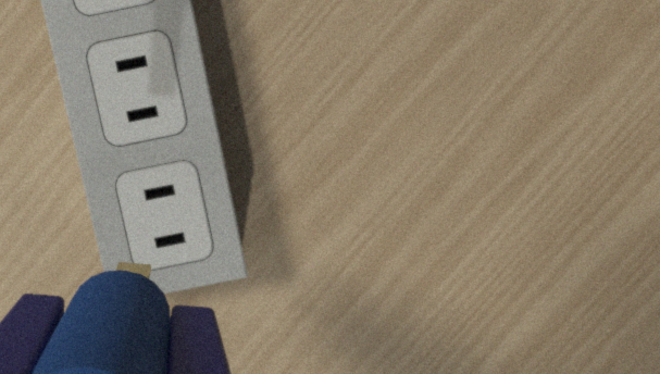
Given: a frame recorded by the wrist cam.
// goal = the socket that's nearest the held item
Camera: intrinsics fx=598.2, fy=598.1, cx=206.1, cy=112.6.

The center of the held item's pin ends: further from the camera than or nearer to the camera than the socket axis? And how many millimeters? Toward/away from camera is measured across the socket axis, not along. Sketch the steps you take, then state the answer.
Tip at (132, 297), socket at (164, 216)
Gap along the axis ≈ 36.5 mm
Pushed straight in, it lands at (149, 238)
Its miss has a component of 25.7 px further from the camera
Scale that way ≈ 3.83 px/mm
Offset = 25.7 / 3.83 = 6.7 mm
=> 6.7 mm further
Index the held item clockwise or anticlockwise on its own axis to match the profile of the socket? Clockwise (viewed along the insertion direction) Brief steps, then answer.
Across its tip, its midline runs from (116, 296) to (148, 299)
Matched to the socket, that would run from (116, 301) to (148, 294)
So it's rolled about 17° clockwise
=> anticlockwise
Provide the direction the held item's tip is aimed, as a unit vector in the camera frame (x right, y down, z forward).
[-0.01, -0.10, 0.99]
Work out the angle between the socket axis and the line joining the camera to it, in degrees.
16
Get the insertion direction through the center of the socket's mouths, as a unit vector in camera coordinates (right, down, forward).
[-0.01, -0.10, 0.99]
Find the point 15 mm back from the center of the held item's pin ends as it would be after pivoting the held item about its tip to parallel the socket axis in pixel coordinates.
(121, 334)
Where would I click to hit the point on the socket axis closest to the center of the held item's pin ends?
(152, 268)
